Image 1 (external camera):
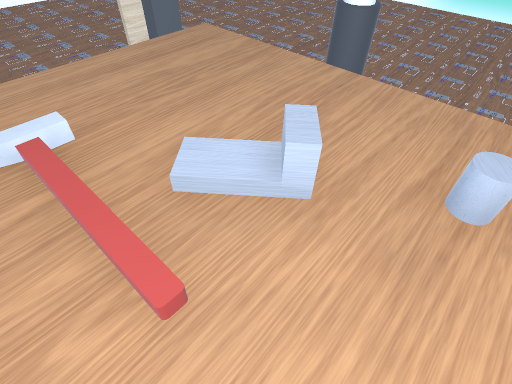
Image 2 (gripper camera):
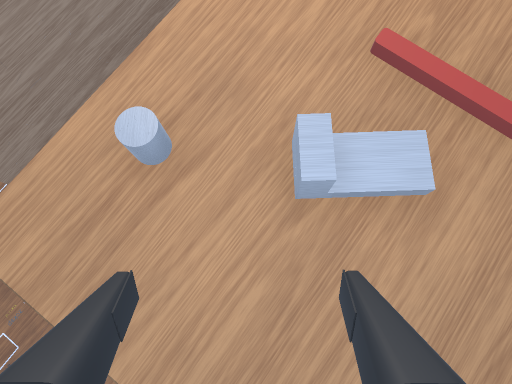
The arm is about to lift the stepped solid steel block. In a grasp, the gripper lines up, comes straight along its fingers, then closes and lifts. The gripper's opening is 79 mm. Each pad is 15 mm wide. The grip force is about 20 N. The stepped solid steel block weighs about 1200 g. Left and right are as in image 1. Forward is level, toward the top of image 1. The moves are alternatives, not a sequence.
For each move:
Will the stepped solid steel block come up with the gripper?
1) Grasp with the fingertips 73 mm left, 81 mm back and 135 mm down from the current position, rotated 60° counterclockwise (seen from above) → No.
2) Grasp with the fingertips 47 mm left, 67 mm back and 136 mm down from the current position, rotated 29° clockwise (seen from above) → No.
